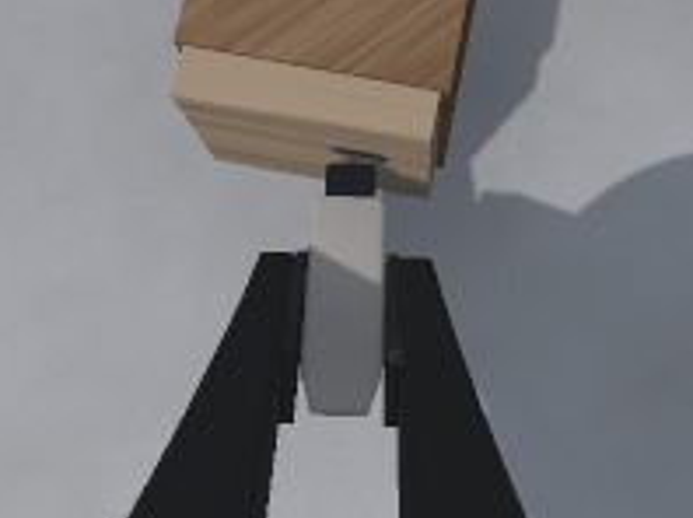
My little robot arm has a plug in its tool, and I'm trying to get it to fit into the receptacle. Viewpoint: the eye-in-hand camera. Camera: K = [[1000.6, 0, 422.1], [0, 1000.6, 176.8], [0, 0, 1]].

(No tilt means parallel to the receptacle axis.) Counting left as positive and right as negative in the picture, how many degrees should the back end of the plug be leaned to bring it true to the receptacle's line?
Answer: 8.3°
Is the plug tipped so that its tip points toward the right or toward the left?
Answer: Its tip points toward the left.
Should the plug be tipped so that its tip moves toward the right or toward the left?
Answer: Its tip should move toward the right.
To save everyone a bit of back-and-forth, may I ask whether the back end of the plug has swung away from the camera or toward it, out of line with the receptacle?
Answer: Toward
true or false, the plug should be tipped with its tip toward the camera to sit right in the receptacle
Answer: true
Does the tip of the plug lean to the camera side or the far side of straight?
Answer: It leans to the far side, by 14.8°.
